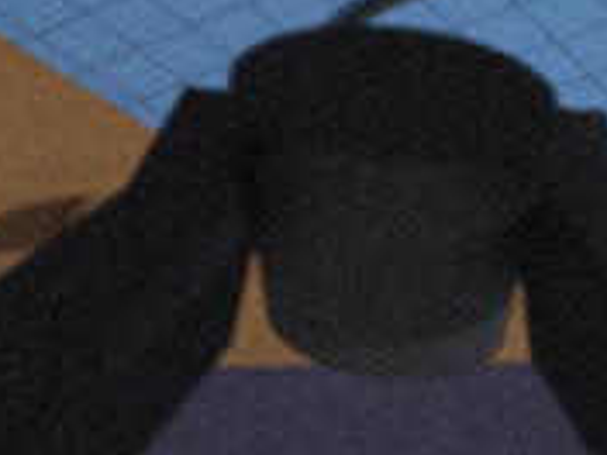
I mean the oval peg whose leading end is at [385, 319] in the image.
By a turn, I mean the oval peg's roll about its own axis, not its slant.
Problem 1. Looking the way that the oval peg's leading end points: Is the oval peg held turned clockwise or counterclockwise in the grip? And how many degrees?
3.5° clockwise
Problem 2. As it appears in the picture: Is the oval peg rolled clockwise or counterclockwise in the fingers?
Clockwise
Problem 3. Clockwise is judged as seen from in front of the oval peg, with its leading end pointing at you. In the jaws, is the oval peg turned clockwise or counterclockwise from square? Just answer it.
Counterclockwise
